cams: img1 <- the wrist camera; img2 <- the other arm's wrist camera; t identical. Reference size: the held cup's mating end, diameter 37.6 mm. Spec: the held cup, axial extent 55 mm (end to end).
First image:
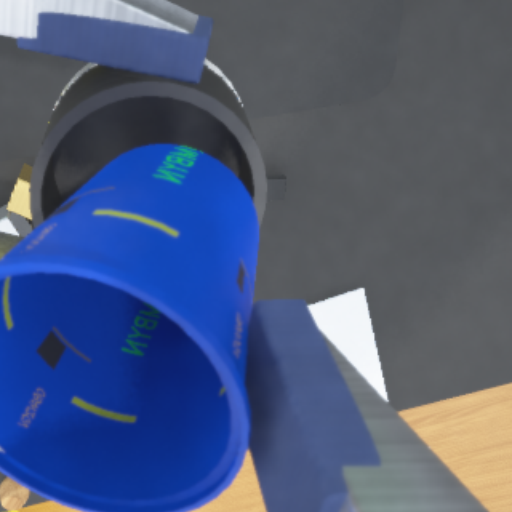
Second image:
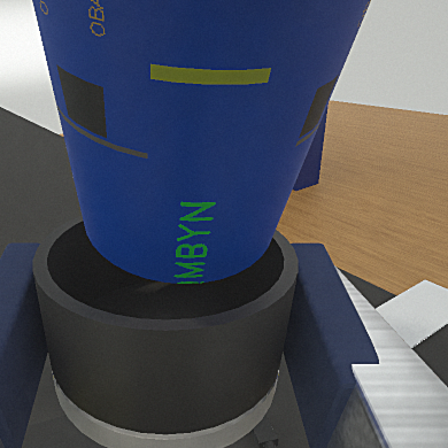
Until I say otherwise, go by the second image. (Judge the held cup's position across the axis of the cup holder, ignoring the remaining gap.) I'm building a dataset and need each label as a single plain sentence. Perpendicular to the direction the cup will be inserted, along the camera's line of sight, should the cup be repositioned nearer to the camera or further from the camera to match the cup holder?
It should be repositioned nearer to the camera.
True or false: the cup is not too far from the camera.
False
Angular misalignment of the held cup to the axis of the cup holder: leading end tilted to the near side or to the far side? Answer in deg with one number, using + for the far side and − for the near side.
15.2
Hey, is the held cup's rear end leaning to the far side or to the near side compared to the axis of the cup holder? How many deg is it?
near side, 15.2 degrees
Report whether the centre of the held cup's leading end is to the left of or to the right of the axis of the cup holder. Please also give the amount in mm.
right, 2.6 mm
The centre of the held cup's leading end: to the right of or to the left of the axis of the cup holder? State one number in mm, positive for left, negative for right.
-2.6
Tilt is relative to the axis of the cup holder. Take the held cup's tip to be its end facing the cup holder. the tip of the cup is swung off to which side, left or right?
left
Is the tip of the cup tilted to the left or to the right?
The tip is tilted to the left.
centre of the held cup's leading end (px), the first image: (167,233)
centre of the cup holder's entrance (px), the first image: (145,206)
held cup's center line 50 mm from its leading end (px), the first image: (87,387)
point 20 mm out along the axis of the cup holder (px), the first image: (145,254)
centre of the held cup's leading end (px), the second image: (178,213)
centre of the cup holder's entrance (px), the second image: (165,248)
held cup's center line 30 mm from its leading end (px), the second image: (191,55)
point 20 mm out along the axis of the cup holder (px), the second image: (165,145)
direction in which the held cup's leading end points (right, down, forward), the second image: [-0.04, 0.69, 0.73]
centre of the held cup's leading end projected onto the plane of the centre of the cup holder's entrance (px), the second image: (178,236)
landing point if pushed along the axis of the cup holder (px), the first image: (166,221)
